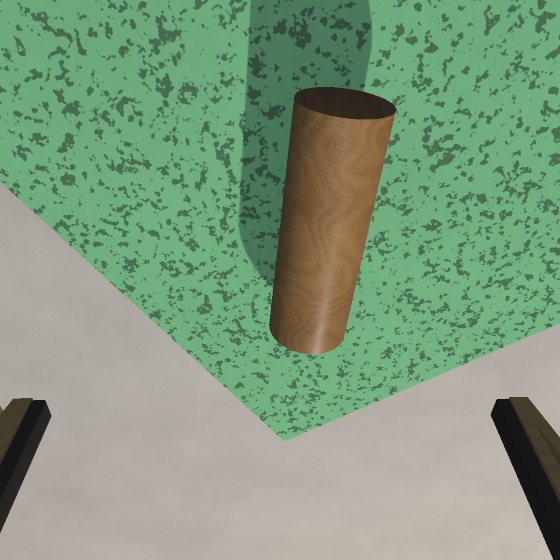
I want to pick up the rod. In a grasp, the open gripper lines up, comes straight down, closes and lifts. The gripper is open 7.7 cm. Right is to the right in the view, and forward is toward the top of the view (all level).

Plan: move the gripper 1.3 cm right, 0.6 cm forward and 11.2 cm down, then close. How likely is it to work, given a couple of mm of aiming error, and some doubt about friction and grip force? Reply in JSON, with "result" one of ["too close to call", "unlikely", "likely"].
{"result": "likely"}

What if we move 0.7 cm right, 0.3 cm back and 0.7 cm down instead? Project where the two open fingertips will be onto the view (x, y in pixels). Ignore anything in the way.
[107, 387] and [513, 386]

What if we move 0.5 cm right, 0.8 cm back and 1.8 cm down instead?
[112, 365] and [475, 364]

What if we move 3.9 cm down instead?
[109, 274] and [434, 274]

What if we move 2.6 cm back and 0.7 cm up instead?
[73, 522] and [471, 520]
